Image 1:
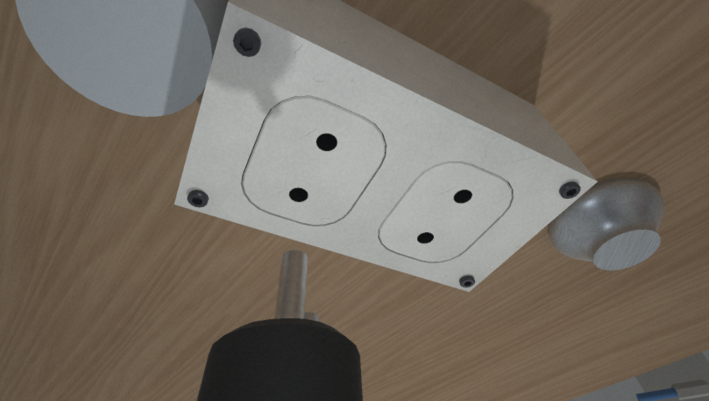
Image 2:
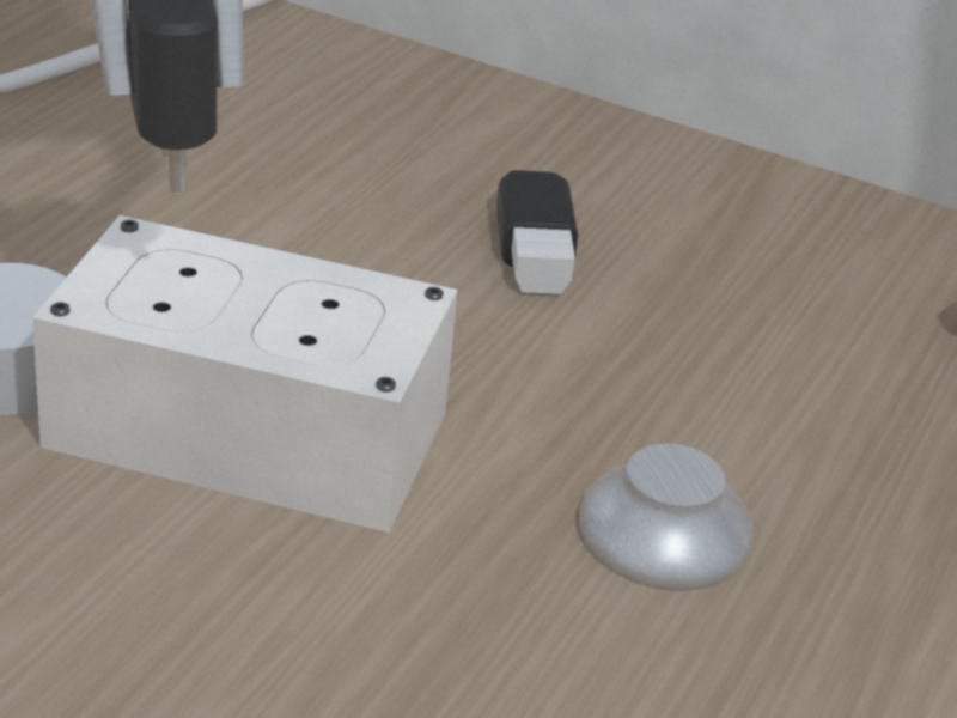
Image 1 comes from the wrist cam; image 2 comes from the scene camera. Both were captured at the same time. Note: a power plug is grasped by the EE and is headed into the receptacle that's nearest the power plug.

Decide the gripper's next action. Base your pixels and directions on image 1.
Roll the power plug 29 degrees clockwise, as seen from its back end. Then push it straight in.
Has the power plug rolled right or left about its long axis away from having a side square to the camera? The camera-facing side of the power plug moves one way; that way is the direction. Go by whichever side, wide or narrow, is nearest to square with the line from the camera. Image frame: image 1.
left
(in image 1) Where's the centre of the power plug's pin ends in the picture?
(302,288)
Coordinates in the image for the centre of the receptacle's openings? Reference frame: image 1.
(311,170)
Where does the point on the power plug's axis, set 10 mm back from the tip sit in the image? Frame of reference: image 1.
(298,338)
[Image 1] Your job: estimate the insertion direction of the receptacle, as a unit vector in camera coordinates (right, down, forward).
[-0.04, -0.66, 0.75]
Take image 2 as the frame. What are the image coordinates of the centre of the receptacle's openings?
(175,289)
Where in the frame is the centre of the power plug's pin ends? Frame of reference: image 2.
(173,172)
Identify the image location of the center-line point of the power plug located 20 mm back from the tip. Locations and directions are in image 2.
(173,105)
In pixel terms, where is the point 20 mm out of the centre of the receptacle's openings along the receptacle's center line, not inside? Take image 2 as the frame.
(174,228)
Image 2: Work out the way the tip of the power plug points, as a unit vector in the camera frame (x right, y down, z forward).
[-0.09, 0.81, 0.58]
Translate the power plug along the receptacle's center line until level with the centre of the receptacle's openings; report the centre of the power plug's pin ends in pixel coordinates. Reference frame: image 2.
(174,288)
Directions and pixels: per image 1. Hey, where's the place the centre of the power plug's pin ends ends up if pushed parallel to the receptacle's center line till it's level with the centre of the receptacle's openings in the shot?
(311,169)
